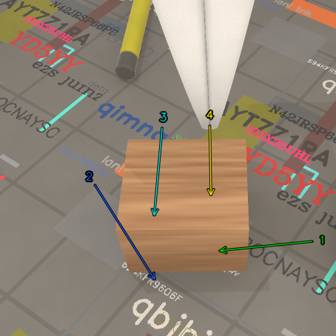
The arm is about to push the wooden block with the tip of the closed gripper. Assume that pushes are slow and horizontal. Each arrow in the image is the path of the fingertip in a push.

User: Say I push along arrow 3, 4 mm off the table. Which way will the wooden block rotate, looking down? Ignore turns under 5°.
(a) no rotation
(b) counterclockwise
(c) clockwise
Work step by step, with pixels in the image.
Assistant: The push goes from [162, 127] to [154, 215].
In the image, it goes mostly down.
The center of mass is at [187, 205]. Projected to the push's height, it's at [189, 222].
The push's line passes left of the center of mass.
Pushing down, left of the center of mass, turns it counterclockwise.
Answer: b
